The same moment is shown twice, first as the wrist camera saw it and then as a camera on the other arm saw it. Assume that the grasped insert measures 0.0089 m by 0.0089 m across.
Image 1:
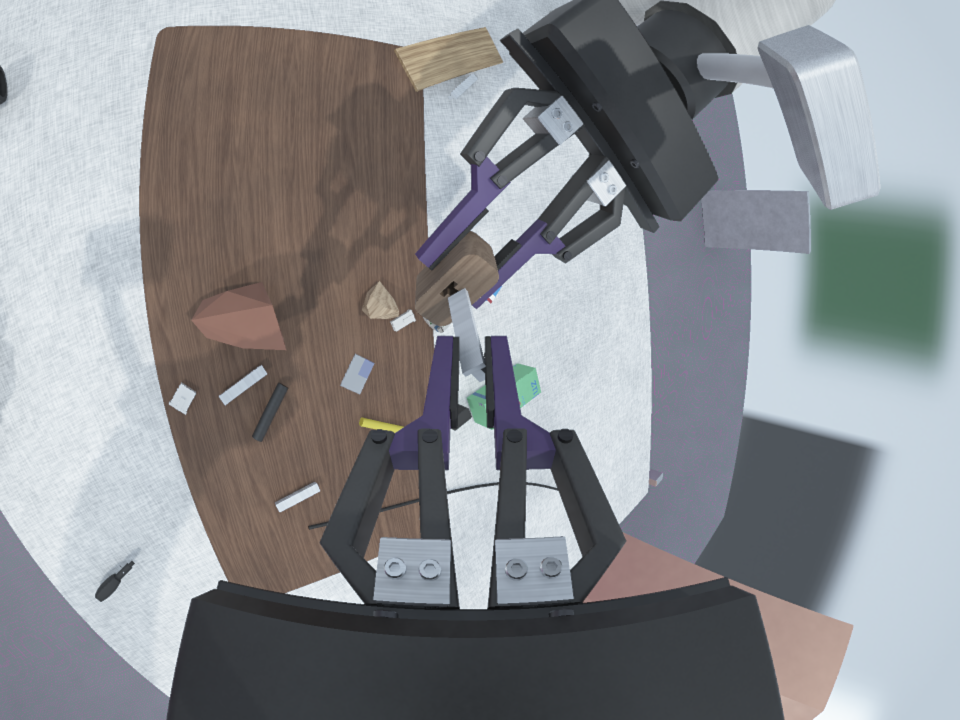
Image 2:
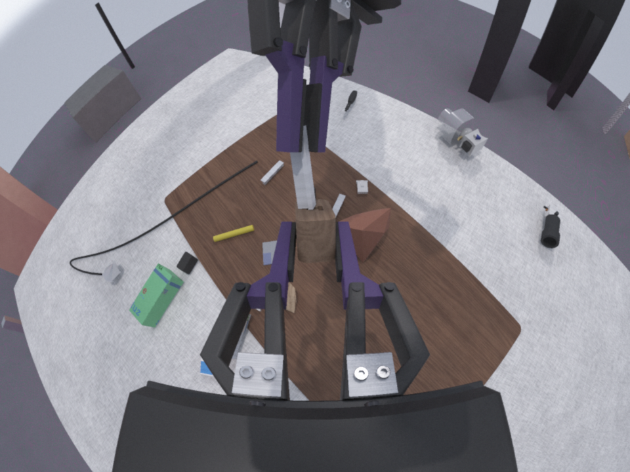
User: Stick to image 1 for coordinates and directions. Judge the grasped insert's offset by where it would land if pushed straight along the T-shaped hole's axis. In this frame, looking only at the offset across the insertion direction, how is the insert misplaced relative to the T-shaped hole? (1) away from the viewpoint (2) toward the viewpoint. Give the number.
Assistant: 1
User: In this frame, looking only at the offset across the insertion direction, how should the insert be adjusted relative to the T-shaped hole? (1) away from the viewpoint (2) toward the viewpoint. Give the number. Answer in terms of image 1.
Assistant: 2
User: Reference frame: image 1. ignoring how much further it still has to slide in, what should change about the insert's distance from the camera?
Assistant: make it closer
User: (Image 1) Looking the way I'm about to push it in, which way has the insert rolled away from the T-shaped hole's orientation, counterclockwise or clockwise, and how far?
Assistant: Clockwise, 15°.
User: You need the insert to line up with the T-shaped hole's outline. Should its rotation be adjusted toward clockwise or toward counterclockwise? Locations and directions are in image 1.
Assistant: It should be adjusted toward counterclockwise.
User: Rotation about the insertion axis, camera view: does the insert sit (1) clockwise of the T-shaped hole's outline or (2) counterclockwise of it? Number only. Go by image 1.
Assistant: 1
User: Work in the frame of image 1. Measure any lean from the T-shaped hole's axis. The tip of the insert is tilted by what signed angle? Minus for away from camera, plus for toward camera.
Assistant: +3°
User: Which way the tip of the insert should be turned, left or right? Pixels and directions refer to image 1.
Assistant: It should be turned to the right.
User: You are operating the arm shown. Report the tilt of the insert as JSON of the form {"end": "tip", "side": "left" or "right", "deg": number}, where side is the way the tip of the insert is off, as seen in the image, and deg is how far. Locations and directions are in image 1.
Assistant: {"end": "tip", "side": "left", "deg": 4}
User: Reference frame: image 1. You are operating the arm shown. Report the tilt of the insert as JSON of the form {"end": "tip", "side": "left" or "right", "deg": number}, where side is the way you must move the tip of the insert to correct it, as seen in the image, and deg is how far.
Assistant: {"end": "tip", "side": "right", "deg": 4}
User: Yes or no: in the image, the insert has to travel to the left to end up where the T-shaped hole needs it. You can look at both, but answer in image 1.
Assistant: Yes
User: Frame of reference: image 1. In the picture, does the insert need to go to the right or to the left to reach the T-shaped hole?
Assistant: It needs to go to the left.
